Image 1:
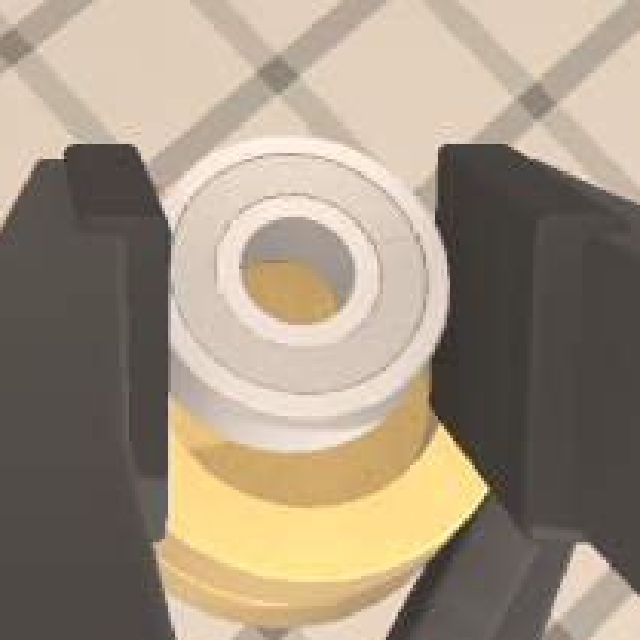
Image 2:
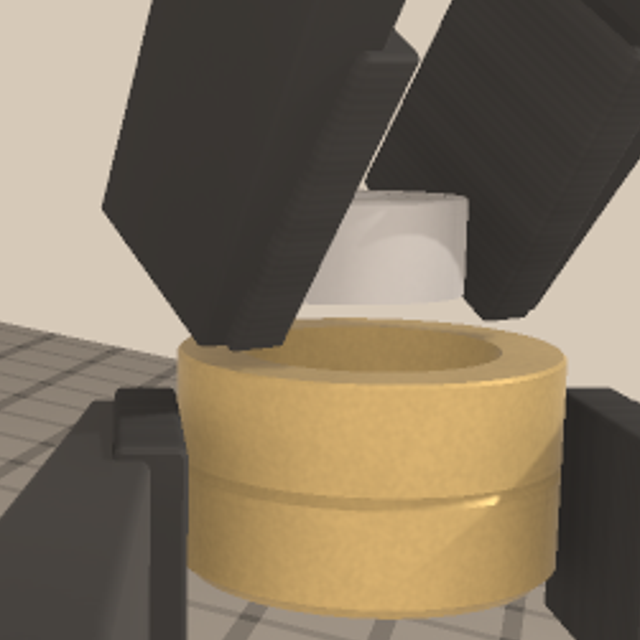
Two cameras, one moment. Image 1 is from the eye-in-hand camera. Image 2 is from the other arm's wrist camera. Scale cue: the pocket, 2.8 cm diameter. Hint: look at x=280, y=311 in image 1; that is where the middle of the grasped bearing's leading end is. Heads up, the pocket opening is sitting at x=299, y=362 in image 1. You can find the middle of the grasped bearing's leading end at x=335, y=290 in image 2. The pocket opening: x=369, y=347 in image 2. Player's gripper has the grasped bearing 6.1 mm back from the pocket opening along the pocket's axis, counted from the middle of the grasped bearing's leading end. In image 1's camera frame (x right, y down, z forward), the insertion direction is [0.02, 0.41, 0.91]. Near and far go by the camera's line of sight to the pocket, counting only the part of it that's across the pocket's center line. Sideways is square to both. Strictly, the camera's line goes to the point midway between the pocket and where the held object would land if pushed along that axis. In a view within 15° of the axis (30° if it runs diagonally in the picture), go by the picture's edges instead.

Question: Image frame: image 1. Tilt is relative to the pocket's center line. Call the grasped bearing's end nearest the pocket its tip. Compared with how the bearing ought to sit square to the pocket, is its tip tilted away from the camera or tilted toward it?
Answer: Toward it
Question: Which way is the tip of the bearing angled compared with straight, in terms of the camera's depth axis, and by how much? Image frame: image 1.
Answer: Toward the camera, 2°
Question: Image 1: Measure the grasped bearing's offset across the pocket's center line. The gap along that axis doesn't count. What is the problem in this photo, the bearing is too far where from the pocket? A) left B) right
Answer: A
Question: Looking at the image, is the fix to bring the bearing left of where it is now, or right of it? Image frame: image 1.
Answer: The fix is to bring it right.
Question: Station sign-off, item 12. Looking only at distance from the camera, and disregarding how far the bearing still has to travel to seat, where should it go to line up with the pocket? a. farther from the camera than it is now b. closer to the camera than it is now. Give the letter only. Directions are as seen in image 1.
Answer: b
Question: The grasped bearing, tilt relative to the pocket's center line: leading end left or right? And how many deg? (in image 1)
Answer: left, 1 degree
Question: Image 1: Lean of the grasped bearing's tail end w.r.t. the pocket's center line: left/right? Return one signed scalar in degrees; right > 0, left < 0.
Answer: 1
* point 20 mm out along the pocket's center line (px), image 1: x=331, y=290
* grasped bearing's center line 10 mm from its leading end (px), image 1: x=297, y=271
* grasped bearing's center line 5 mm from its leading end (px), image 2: x=337, y=244
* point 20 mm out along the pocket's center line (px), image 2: x=375, y=160
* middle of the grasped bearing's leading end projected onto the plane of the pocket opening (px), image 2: x=334, y=345
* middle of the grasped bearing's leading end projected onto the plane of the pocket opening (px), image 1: x=271, y=332
